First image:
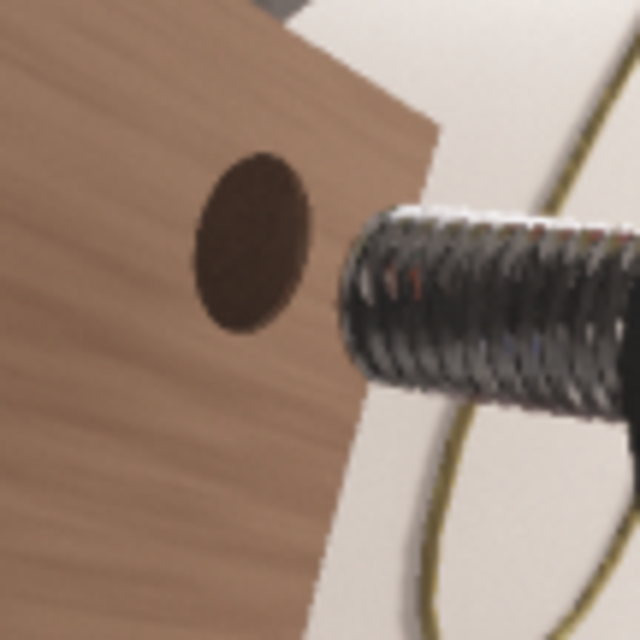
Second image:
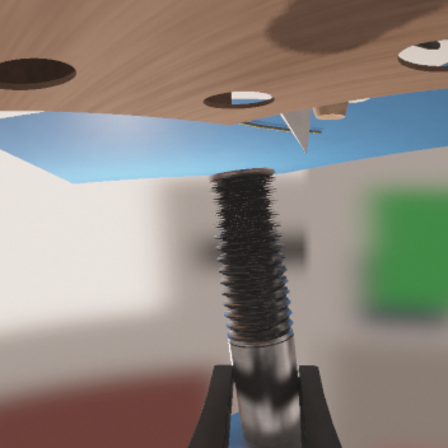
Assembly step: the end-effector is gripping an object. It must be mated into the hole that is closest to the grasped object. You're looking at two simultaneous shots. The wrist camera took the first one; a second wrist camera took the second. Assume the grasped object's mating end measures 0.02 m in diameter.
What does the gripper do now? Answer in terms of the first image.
Tilt the object's tail end 3.1° down in the image and 3.6° away from the camera, pivoting on its leading end. Shift the object 0.0023 m up in the image and 0.0026 m away from the camera. Then guide it straight in.
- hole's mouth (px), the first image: (254, 244)
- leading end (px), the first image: (390, 295)
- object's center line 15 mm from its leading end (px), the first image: (506, 310)
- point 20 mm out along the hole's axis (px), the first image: (396, 273)
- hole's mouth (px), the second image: (239, 100)
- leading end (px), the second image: (240, 172)
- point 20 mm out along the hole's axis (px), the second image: (241, 167)
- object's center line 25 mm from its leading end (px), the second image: (251, 260)
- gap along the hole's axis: 0.0217 m
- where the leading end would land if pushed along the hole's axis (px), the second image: (237, 98)
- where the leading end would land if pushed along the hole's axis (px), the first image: (236, 261)
